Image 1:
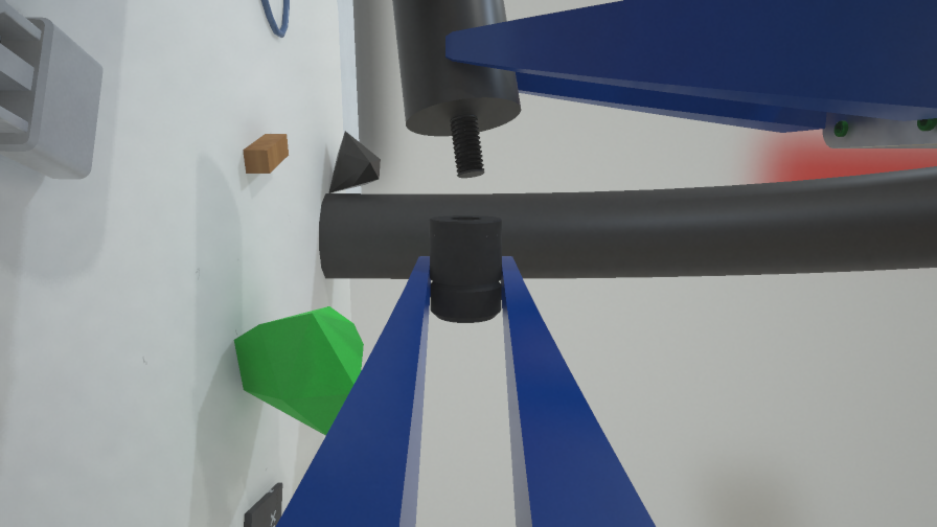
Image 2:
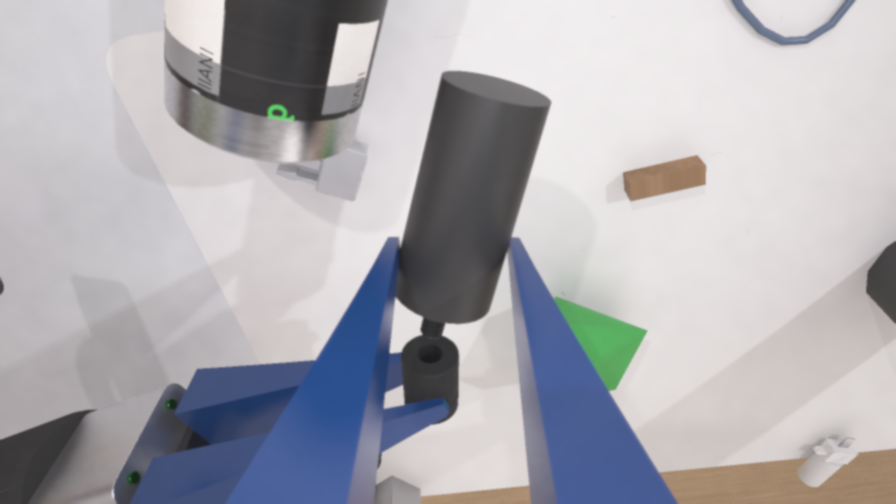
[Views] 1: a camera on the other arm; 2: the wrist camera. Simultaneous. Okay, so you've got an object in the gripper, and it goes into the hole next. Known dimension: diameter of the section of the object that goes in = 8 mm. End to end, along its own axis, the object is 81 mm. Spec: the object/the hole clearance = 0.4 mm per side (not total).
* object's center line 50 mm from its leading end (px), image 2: (467, 195)
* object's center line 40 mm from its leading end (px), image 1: (452, 34)
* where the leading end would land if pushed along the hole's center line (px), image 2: (431, 356)
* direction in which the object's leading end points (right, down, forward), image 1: [0.13, 0.99, -0.06]
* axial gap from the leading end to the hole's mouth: 11.9 mm
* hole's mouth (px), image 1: (465, 218)

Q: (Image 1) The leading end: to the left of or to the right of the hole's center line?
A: right

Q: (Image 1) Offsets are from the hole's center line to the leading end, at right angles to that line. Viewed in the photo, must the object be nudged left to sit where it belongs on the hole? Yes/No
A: Yes

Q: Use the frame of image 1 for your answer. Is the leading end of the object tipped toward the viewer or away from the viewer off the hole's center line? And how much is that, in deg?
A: toward, 13°
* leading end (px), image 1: (471, 174)
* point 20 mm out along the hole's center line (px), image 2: (428, 310)

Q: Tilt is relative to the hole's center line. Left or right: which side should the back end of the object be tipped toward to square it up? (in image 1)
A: Right

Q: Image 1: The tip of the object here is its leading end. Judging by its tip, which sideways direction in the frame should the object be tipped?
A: Left
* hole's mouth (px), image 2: (430, 353)
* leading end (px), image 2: (431, 331)

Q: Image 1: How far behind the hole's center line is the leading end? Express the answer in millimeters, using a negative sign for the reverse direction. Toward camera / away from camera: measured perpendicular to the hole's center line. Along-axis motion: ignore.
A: 0.7

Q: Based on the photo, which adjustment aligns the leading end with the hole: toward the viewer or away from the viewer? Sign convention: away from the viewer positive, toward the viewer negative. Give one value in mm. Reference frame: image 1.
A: -0.7
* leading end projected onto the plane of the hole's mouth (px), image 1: (471, 218)

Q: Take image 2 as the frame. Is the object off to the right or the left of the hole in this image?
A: The right

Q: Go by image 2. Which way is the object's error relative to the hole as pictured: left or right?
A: Right

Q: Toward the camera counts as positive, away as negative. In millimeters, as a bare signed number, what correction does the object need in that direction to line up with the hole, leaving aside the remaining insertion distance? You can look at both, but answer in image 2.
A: -1.5

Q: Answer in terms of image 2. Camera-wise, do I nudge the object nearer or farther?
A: farther
